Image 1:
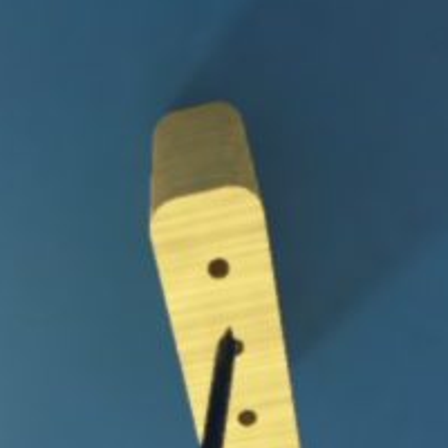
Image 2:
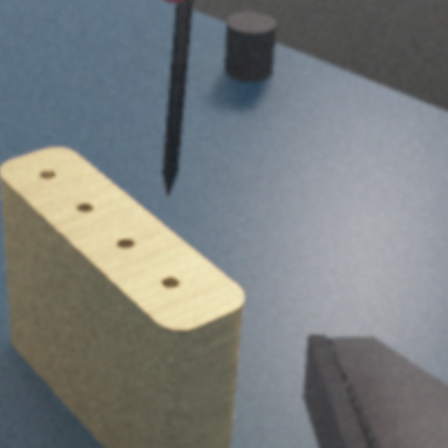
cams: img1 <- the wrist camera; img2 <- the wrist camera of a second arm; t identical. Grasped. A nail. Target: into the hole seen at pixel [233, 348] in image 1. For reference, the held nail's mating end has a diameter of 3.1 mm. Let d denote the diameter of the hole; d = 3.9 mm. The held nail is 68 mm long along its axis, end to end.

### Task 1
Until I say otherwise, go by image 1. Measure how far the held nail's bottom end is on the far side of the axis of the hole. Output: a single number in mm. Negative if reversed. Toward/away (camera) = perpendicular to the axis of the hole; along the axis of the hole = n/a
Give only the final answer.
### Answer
-14.9
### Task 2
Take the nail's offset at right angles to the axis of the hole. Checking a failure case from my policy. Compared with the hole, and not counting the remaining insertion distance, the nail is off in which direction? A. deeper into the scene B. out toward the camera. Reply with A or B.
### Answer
B
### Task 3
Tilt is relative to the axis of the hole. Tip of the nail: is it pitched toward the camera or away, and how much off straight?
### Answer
Toward, 9°
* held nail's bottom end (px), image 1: [229, 327]
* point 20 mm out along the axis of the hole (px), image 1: [241, 407]
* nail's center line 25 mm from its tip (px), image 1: [213, 440]
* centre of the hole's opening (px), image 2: [125, 243]
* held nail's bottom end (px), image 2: [167, 196]
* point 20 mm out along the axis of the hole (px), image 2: [126, 159]
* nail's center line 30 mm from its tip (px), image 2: [181, 38]
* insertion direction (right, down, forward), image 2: [0.00, 0.89, 0.45]
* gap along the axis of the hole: 19.8 mm
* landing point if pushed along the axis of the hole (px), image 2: [165, 281]
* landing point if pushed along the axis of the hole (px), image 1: [223, 272]
